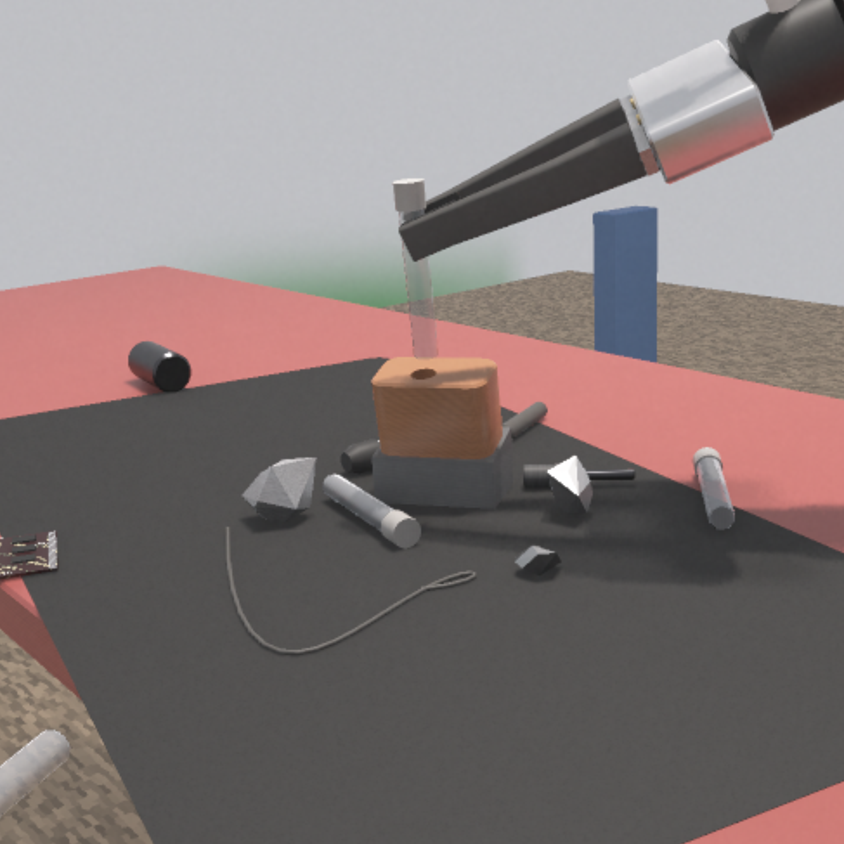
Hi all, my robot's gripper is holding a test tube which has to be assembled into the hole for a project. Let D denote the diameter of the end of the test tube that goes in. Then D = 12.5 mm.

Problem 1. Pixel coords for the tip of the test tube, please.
(426, 356)
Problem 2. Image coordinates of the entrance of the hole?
(423, 374)
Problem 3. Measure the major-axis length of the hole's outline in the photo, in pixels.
26 px
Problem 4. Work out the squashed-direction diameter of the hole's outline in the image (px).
10 px
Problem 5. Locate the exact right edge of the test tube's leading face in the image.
(437, 355)
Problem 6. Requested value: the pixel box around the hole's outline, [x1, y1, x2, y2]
[410, 368, 436, 379]
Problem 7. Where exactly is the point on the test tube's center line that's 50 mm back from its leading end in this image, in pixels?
(416, 258)
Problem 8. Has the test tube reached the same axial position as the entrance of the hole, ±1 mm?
no
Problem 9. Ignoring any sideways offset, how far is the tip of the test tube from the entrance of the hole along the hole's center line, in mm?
11 mm
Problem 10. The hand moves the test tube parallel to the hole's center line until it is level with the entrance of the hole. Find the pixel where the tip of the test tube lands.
(428, 376)
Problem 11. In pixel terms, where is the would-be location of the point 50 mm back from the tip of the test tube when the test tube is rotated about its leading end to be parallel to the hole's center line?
(415, 261)
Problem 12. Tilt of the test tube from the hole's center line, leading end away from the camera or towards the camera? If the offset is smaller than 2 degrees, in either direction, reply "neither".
towards
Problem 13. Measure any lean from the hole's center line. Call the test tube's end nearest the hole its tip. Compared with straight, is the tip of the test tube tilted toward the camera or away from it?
The tip is tilted 7° toward the camera.
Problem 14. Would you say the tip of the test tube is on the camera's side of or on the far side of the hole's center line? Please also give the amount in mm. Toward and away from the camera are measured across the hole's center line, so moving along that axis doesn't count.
Can't tell exactly from this view: somewhere between 13 mm to the camera's side and 3 mm to the camera's side. I'd look again from closer, or from another side.
